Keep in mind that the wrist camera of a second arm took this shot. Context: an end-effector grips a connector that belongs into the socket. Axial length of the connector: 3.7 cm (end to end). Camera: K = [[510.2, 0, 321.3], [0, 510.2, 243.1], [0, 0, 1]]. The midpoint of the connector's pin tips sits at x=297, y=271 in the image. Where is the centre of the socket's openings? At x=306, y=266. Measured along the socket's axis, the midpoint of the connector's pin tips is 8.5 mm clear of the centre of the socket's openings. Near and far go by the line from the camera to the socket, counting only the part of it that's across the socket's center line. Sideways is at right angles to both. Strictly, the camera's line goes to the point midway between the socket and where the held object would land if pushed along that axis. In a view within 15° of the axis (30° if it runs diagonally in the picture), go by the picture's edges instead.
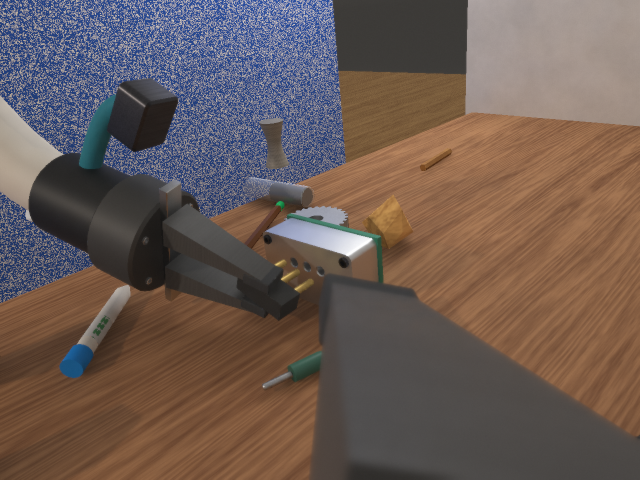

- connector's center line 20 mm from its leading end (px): x=276, y=284
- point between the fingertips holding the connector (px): x=274, y=294
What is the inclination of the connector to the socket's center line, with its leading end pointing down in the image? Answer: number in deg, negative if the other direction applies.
0
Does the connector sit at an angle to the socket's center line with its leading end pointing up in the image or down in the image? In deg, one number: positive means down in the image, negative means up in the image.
0
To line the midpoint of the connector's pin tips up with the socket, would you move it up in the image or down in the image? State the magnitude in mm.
0.4 mm down
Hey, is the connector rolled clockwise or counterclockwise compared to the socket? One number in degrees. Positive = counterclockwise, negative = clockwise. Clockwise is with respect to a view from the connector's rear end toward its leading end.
-20
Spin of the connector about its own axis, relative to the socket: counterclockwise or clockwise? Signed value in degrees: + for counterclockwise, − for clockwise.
-20
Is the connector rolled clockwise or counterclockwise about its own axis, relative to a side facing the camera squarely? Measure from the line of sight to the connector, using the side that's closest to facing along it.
counterclockwise
